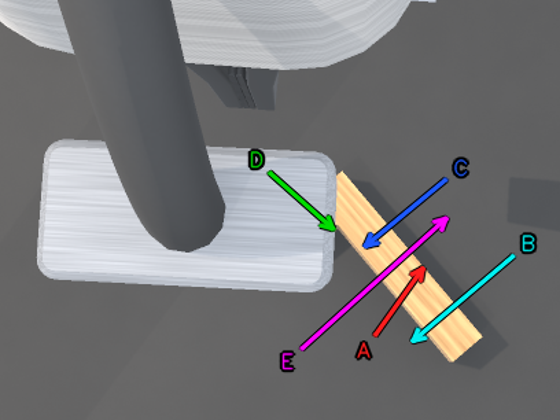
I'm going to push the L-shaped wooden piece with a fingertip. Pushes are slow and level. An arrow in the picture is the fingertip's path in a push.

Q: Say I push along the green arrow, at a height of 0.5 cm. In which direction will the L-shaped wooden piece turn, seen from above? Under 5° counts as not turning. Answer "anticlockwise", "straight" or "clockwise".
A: straight
